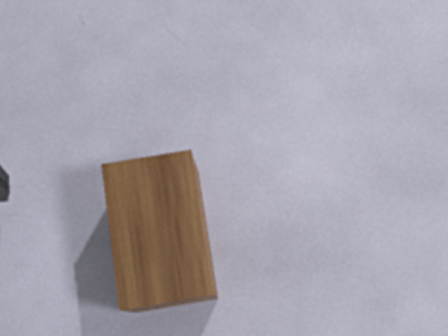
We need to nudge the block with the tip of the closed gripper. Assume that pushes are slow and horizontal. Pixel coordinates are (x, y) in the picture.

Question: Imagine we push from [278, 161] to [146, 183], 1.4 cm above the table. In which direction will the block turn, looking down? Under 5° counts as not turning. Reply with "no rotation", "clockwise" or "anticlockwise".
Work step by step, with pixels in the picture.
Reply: In the picture, it goes mostly left.
The center of mass is at [162, 234].
The push's line passes above the center of mass.
Pushing left, above the center of mass, turns it counterclockwise.
Answer: anticlockwise
